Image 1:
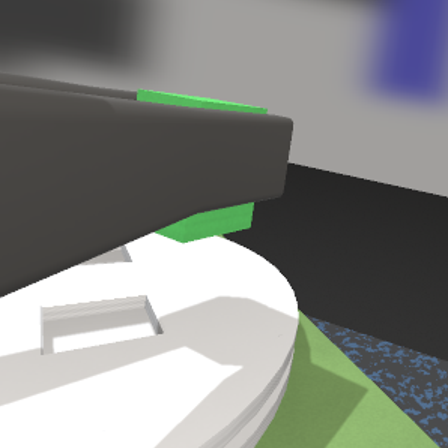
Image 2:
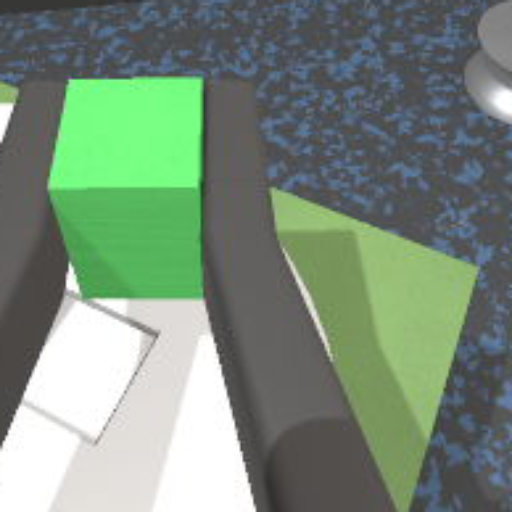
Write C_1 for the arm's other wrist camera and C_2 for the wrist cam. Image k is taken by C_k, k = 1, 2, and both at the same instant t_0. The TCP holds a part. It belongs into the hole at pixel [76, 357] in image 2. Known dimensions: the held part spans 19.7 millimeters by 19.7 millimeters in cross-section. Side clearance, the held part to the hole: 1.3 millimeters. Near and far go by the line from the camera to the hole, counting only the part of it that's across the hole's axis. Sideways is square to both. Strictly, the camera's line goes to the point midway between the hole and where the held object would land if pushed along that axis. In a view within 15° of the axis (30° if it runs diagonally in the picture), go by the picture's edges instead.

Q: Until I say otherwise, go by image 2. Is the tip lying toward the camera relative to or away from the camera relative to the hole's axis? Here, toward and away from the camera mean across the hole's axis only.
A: Away
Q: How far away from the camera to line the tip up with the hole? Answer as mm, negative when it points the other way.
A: -3
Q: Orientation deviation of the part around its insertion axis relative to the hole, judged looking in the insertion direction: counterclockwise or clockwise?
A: counterclockwise
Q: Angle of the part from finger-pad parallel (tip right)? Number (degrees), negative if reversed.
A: 1
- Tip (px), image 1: (189, 224)
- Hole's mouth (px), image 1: (102, 318)
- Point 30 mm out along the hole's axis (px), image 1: (118, 196)
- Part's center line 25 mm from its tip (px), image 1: (203, 120)
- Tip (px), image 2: (148, 245)
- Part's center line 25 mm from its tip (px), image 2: (133, 151)
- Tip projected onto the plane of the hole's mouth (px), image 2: (159, 317)
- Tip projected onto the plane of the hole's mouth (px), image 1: (174, 328)
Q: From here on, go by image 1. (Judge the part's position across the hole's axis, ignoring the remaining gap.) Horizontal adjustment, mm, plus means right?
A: -15 mm
